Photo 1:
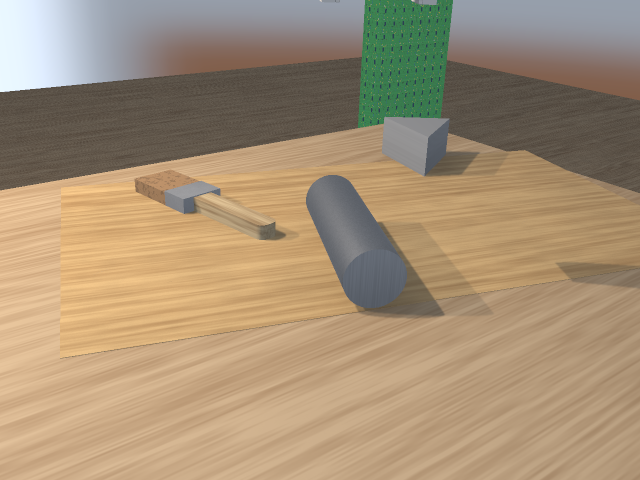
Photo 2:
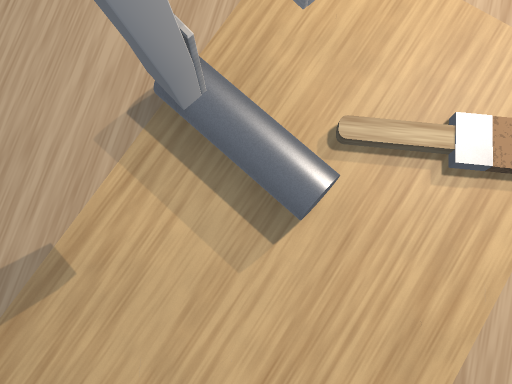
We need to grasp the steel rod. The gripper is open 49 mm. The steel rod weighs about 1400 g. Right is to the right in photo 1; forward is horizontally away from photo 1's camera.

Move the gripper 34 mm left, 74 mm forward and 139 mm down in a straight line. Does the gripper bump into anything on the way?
No.
